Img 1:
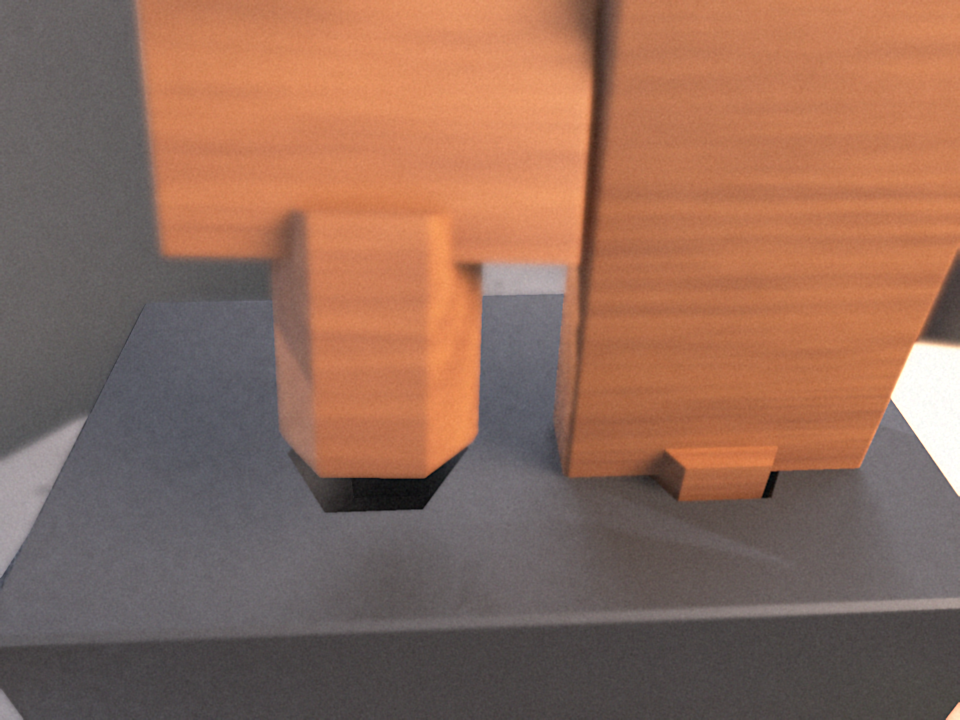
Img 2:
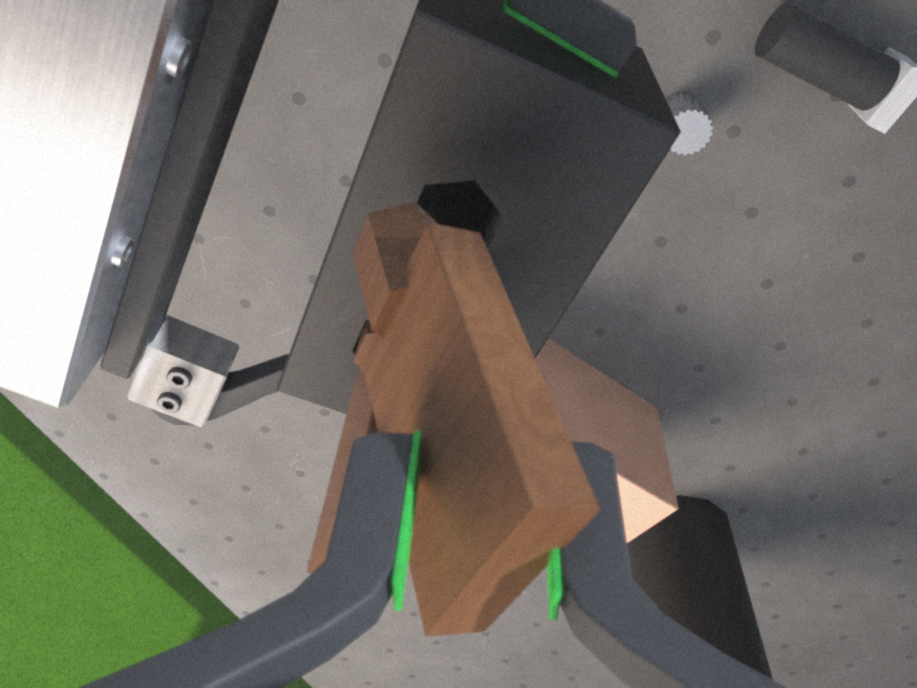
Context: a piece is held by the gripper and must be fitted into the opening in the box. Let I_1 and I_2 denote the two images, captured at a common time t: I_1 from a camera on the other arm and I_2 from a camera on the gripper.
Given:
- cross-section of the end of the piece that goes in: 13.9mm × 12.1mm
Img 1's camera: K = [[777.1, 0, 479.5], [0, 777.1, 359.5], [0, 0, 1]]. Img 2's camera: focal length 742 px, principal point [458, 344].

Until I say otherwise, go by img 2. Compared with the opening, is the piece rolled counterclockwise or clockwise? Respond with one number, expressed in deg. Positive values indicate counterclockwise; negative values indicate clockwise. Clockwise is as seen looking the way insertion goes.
-1
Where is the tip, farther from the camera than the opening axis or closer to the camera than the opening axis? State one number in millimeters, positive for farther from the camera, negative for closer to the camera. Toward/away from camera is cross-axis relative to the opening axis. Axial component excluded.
-0.6
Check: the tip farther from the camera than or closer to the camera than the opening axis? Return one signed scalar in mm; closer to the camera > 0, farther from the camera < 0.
+0.6
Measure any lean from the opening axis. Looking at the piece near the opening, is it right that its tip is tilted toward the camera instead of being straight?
Yes
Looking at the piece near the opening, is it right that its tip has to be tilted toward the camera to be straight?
No
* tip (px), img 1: [379, 440]
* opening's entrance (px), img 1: [378, 450]
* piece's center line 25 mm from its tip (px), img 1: [375, 65]
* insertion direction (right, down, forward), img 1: [-0.01, 0.78, 0.63]
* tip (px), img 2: [397, 237]
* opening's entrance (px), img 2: [455, 221]
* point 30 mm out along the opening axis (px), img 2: [441, 335]
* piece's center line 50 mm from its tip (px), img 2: [493, 540]
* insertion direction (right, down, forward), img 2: [0.06, -0.61, 0.79]
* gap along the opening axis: 9.2 mm
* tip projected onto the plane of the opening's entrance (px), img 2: [404, 208]
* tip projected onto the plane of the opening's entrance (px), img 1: [388, 524]
